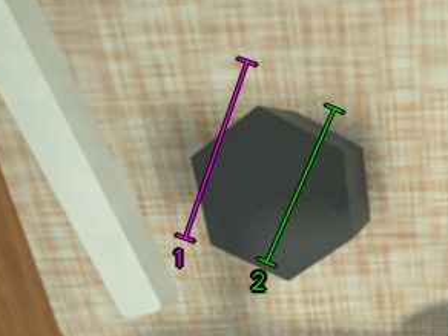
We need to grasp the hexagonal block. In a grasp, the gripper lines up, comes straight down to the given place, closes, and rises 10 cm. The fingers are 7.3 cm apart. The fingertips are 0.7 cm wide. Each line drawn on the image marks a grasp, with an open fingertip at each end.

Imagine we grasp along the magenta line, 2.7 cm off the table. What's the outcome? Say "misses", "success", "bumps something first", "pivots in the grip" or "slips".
slips
